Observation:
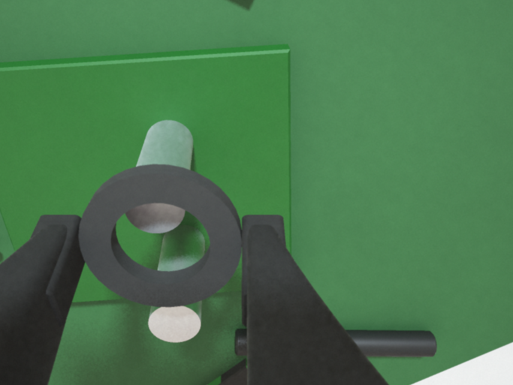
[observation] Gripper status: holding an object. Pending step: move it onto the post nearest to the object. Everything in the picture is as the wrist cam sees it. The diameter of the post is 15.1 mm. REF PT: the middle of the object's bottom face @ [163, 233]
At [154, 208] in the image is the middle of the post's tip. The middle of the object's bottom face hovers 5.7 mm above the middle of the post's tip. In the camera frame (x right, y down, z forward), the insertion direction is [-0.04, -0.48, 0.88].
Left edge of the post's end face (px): [124, 203]
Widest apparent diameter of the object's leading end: 157 px
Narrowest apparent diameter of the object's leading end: 128 px
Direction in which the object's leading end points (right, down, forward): [0.00, -0.45, 0.89]
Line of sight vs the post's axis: 34.5°
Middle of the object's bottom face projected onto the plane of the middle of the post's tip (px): [166, 219]
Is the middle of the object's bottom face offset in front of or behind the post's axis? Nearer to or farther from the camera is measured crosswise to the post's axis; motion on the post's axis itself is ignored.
Behind
